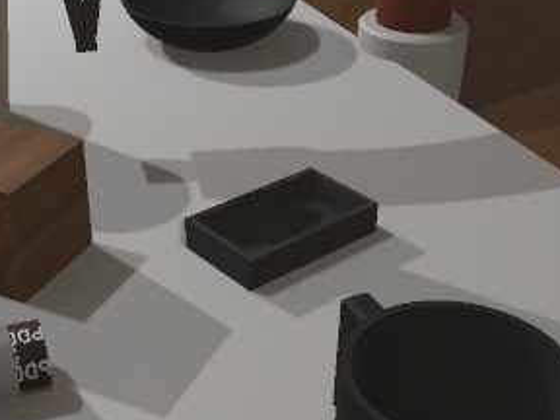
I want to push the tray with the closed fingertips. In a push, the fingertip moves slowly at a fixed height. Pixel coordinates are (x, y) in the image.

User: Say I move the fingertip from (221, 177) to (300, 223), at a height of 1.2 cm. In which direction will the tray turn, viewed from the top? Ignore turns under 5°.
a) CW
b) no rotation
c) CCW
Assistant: a
